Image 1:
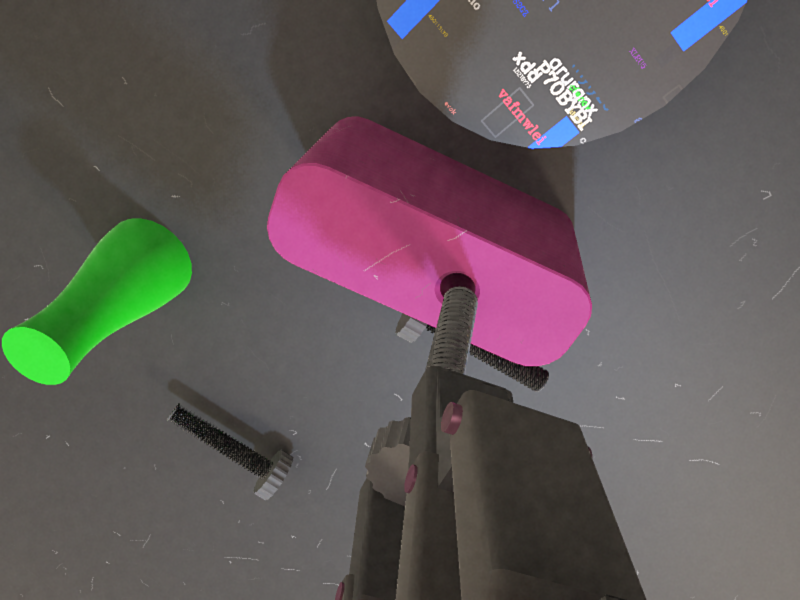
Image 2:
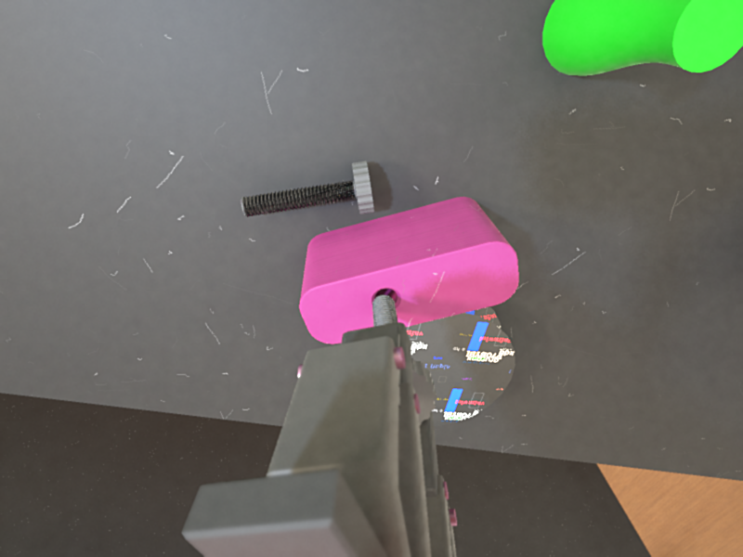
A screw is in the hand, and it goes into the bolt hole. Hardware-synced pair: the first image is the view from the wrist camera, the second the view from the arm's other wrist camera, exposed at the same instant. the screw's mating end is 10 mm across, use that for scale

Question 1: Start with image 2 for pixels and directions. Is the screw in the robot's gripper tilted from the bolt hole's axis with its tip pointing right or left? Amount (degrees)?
Right, 0.7°

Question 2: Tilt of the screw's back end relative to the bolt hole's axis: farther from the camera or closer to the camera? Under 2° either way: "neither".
Closer

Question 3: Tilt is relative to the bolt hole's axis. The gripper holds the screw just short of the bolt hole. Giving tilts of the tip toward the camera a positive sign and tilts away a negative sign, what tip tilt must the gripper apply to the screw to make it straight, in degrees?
+8.4°

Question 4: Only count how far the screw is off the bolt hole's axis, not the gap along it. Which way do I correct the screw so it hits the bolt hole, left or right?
right

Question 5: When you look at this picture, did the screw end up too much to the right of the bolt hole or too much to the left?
left
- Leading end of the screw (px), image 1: (461, 299)
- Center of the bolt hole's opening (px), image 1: (457, 290)
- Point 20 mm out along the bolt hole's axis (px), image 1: (451, 329)
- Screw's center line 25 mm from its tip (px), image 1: (447, 360)
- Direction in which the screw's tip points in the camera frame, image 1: [0.22, -0.62, 0.76]
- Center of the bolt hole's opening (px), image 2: (386, 299)
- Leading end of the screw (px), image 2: (383, 304)
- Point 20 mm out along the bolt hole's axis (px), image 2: (391, 328)
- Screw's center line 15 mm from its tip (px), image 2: (385, 322)
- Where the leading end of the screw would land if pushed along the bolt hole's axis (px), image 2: (382, 300)
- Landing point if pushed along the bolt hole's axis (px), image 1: (461, 293)

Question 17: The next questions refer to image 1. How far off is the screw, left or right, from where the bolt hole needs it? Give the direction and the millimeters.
1.5 mm right
